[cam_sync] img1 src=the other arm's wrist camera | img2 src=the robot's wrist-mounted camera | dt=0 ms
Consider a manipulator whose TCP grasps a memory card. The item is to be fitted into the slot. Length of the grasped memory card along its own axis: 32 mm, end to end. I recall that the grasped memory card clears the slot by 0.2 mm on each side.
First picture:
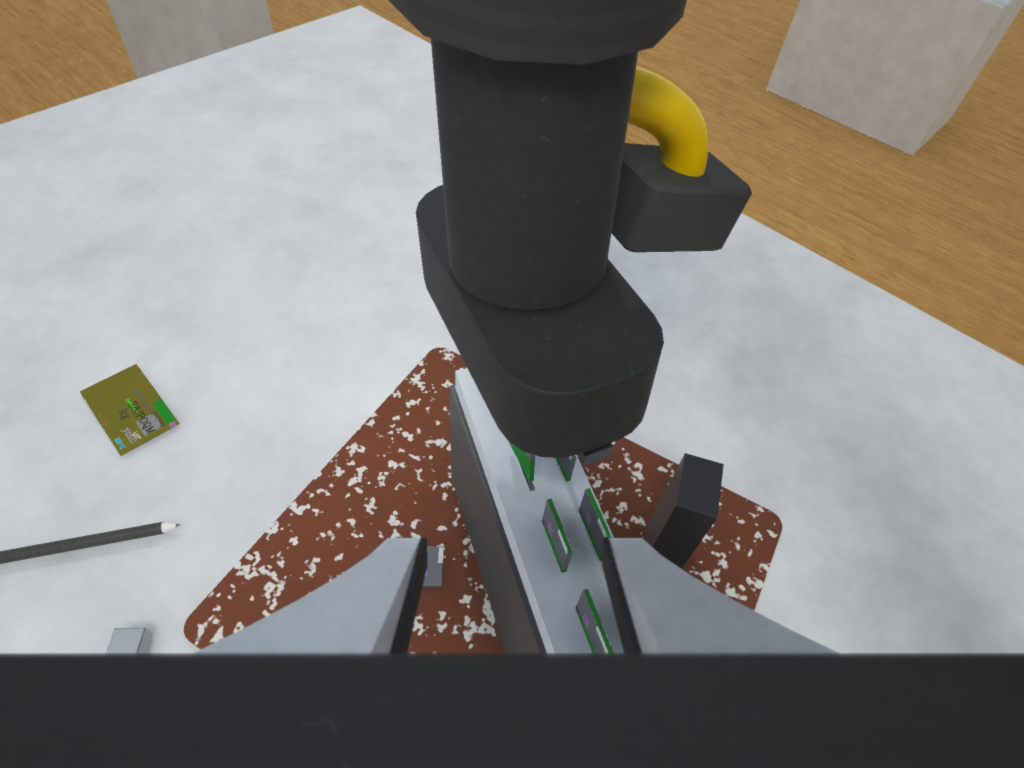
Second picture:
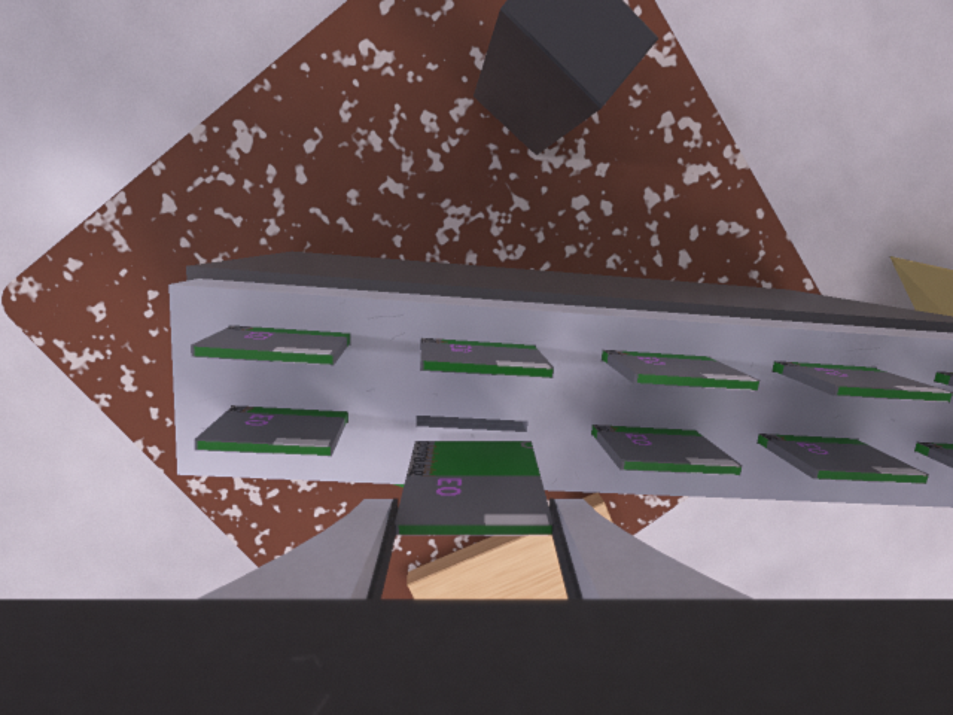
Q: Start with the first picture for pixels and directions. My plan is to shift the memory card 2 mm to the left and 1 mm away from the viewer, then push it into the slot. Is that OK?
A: No. That move goes the wrong way. Tilt the memory card's back end 4 deg to the right and 2 deg toward the viewer, pivoting on its leading end. Roll it 5 deg clockwise, as seen from its back end. Move the memory card 2 mm to the right and 1 mm away from the viewer. Then push it straight in.
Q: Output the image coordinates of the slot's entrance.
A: [523, 467]
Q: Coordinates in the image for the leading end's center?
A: [520, 460]
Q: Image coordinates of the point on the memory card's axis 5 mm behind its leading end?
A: [520, 453]
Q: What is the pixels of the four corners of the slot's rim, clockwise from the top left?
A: [512, 446], [517, 444], [535, 489], [530, 491]
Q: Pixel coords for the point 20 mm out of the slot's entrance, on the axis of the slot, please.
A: [527, 443]
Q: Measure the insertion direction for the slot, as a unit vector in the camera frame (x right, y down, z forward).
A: [-0.06, 0.61, 0.79]
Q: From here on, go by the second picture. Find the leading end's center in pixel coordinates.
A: [473, 444]
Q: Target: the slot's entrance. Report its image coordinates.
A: [472, 423]
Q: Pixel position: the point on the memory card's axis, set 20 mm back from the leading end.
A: [473, 491]
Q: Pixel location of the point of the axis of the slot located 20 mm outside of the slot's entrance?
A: [480, 460]
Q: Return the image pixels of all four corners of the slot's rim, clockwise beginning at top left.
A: [416, 415], [528, 421], [526, 432], [415, 426]
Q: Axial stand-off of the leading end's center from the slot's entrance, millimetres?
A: 7 mm
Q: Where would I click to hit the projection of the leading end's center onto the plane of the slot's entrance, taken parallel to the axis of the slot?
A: [470, 432]
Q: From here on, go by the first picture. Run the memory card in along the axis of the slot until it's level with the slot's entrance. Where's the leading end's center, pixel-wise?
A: [519, 468]
